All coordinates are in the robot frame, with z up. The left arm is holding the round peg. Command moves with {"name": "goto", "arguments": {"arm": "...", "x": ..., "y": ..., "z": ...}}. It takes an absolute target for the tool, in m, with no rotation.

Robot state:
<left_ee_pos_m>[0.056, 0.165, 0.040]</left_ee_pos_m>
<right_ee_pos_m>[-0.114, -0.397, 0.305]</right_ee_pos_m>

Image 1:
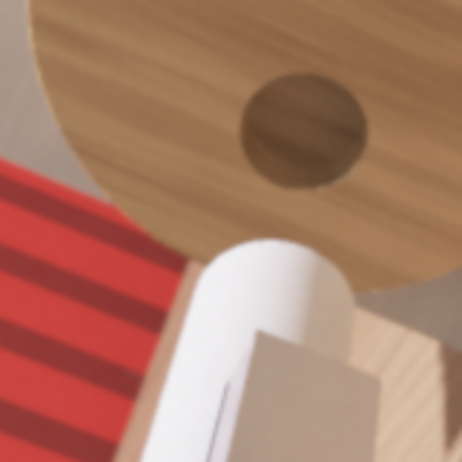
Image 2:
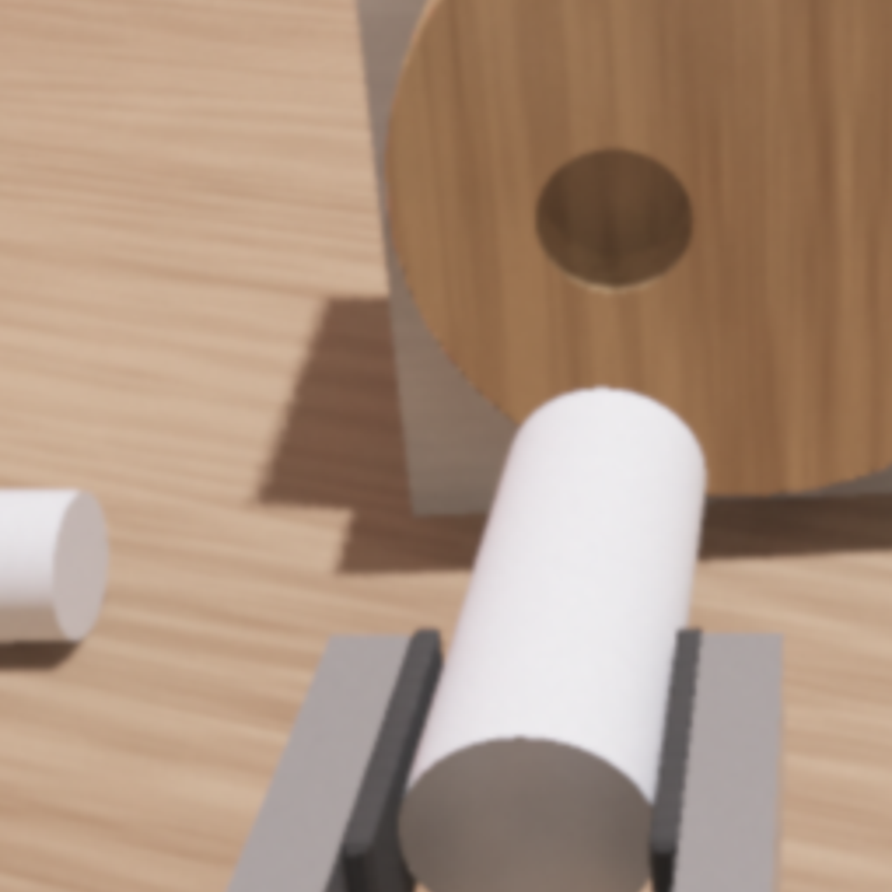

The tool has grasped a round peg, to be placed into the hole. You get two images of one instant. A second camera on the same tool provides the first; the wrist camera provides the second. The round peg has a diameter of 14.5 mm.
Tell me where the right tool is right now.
[-0.114, -0.397, 0.305]

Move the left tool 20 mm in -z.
{"name": "goto", "arguments": {"arm": "left", "x": 0.056, "y": 0.165, "z": 0.020}}
